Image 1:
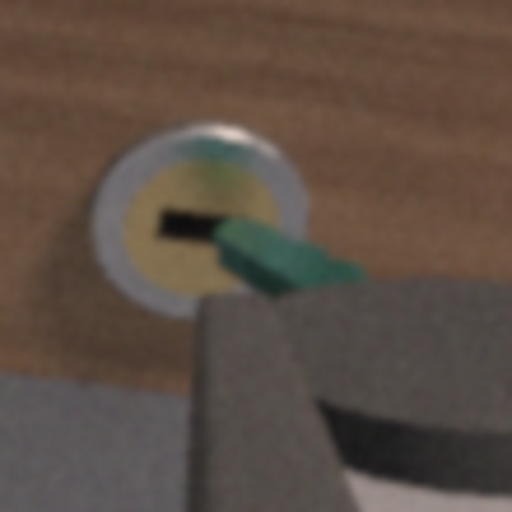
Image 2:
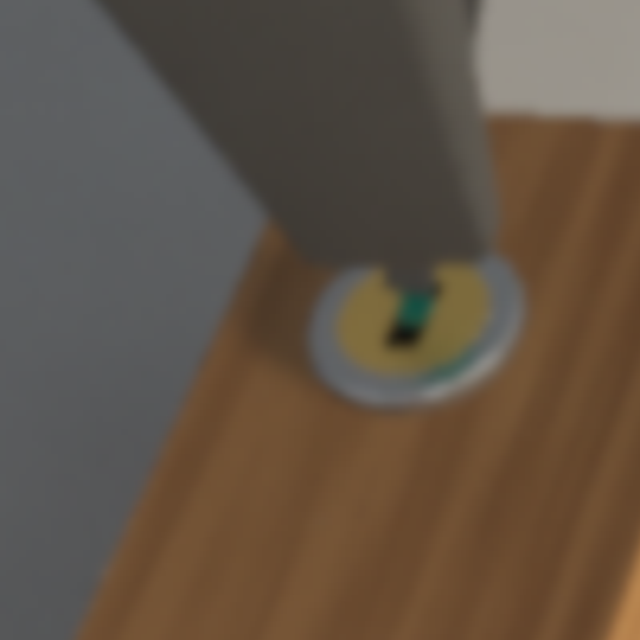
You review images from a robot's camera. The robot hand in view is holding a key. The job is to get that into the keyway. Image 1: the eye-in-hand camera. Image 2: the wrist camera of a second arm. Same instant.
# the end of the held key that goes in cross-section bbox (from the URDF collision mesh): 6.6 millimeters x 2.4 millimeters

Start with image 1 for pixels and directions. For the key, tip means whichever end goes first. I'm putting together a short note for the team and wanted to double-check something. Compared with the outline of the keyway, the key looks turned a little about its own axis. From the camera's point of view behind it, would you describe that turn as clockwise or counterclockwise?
Counterclockwise

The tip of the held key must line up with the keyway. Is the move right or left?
left

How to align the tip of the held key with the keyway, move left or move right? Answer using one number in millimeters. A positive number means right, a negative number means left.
-2.6

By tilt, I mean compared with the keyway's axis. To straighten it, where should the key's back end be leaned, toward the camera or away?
It should be leaned away from the camera.

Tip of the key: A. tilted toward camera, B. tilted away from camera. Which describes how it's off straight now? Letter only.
B

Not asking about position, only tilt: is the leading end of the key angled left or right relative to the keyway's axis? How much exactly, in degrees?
left, 18 degrees

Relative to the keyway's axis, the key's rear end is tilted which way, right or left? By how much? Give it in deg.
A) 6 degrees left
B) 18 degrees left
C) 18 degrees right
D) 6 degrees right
C
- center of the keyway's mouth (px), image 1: (201, 228)
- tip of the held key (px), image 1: (238, 234)
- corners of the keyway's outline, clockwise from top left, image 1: (161, 206), (249, 217), (241, 249), (153, 238)
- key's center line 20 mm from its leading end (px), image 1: (368, 314)
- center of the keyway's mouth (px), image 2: (413, 314)
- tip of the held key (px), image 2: (414, 314)
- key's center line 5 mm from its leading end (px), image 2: (417, 284)
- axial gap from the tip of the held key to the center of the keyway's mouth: 2.6 mm
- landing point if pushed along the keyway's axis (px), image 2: (422, 336)
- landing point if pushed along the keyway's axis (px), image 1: (231, 215)

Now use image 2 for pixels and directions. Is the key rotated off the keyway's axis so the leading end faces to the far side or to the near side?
far side

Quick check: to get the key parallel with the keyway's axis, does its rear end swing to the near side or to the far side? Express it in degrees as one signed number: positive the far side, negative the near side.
20

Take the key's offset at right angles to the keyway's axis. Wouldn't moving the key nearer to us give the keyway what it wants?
No

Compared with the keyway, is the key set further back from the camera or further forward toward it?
Further forward
